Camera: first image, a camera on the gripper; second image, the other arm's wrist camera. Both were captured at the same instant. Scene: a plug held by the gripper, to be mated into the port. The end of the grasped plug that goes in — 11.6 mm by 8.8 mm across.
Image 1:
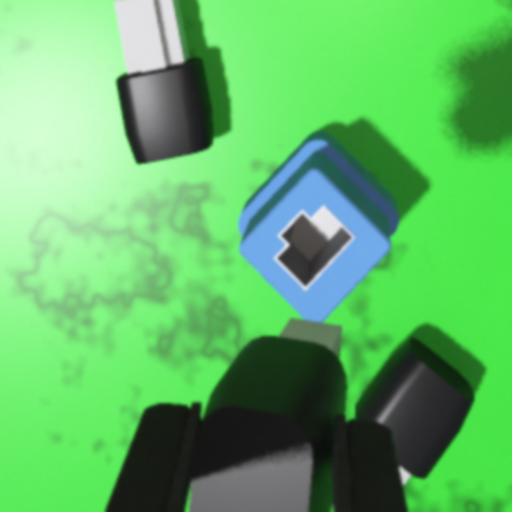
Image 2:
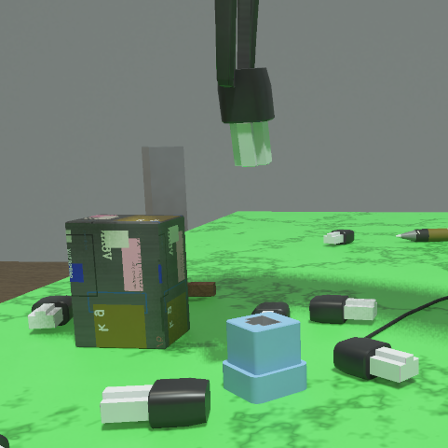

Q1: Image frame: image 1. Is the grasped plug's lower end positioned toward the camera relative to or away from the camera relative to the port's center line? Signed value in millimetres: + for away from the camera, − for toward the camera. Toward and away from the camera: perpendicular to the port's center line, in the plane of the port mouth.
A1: -2.3

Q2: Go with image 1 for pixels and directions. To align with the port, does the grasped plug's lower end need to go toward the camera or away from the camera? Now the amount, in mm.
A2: Away, 2.3 mm

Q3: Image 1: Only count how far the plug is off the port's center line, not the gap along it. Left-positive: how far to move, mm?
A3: 2.0 mm

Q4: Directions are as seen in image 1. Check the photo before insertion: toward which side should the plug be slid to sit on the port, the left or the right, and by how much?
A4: The left, 2.0 mm

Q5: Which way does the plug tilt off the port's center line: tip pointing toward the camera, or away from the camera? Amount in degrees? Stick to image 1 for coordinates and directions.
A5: Away, 2 degrees

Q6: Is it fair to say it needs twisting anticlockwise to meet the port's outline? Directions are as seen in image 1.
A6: No

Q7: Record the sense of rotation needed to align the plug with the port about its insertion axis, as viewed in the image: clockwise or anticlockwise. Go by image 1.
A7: clockwise

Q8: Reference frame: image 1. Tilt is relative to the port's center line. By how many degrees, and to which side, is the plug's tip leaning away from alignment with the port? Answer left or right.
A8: 8 degrees, right
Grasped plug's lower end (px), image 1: x=312, y=370
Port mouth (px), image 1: x=314, y=247
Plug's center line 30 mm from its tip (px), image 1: x=255, y=485
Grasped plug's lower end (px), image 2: x=253, y=164
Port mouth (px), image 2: x=263, y=320
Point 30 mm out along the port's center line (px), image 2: x=260, y=239
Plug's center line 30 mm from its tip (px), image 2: x=243, y=76
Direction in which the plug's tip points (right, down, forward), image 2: [0.06, 0.95, 0.31]
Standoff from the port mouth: 56.6 mm
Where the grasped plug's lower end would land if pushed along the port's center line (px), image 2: x=259, y=319
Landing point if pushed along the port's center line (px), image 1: x=327, y=235
